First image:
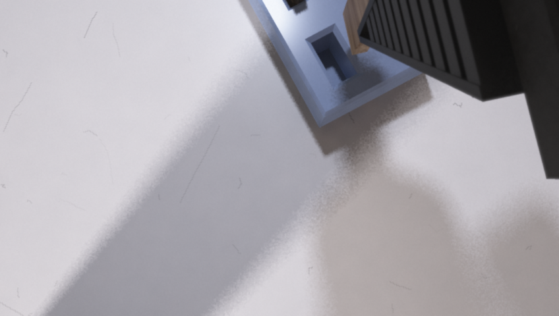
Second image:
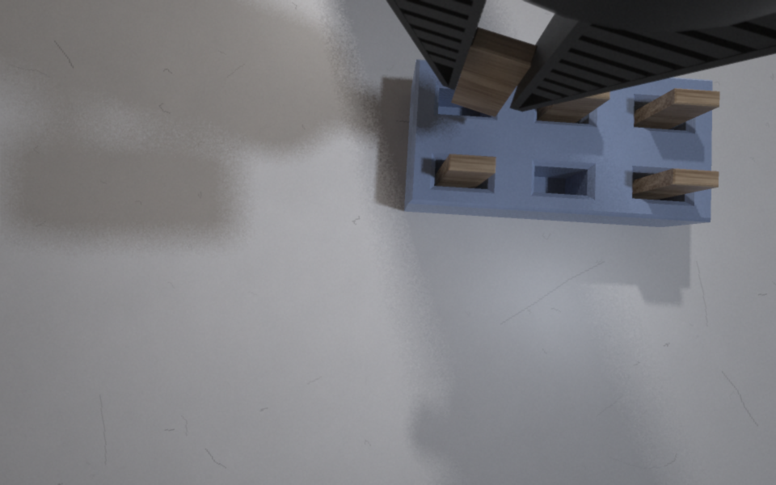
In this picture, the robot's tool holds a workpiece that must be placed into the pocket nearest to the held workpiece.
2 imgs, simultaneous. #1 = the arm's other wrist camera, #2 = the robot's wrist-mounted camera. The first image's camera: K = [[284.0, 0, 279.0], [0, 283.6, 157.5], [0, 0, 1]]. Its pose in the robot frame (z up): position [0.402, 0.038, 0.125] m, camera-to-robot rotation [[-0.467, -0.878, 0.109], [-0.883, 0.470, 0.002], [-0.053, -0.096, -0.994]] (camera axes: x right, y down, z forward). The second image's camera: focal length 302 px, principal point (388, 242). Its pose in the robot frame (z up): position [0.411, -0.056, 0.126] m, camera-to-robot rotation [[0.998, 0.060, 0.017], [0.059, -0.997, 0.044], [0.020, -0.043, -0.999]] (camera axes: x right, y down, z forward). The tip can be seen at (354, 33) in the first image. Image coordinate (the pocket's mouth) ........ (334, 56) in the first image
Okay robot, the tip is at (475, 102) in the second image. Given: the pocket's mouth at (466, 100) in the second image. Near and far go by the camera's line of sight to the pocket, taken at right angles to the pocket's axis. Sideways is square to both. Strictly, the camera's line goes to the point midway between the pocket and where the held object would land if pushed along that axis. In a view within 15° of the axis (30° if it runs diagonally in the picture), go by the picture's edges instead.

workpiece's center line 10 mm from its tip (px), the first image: (362, 17)
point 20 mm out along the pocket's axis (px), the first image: (343, 26)
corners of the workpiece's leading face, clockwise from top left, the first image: (342, 14), (357, 11), (366, 52), (351, 55)
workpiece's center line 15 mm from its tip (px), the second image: (489, 74)
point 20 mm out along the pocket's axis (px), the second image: (485, 65)
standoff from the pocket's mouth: 10.4 mm
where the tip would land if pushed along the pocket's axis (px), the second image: (466, 117)
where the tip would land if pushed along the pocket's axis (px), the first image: (348, 47)
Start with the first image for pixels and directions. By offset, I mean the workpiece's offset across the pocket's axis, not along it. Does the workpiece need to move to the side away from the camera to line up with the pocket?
No
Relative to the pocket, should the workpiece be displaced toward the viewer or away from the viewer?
Toward the viewer
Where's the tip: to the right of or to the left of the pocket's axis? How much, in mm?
4.1 mm right
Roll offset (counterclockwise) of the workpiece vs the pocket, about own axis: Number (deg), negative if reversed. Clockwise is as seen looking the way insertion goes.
-16
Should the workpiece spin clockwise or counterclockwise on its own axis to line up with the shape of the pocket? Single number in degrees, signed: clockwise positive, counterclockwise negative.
-16
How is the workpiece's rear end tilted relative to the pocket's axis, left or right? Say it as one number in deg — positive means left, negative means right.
-2
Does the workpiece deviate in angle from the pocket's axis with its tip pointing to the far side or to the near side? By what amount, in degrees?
2 degrees to the far side
